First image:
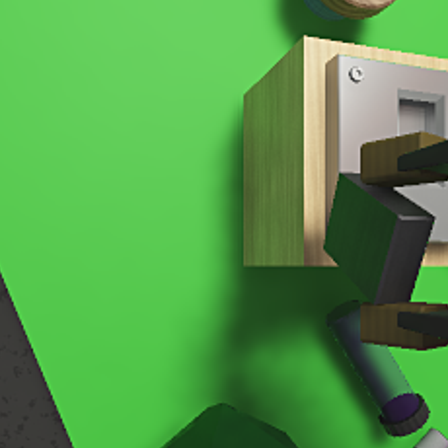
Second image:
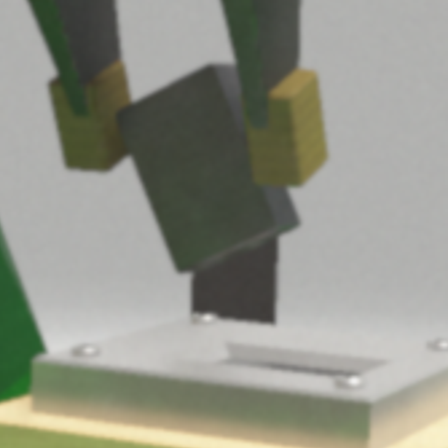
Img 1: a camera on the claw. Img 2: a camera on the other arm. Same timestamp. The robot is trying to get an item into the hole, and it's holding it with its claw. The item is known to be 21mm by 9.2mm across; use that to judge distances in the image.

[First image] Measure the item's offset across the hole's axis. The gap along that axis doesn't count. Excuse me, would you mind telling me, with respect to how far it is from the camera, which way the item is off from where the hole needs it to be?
Too near the camera
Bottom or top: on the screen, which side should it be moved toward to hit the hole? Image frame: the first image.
top
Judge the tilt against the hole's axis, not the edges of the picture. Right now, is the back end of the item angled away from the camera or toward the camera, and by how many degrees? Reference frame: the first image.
Toward the camera, 9 degrees
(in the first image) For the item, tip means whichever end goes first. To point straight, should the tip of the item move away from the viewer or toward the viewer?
toward
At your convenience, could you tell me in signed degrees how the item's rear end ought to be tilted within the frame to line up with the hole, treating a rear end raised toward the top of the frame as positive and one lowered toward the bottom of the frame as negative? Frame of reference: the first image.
+25°
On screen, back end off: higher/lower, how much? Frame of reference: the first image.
Lower, 25°
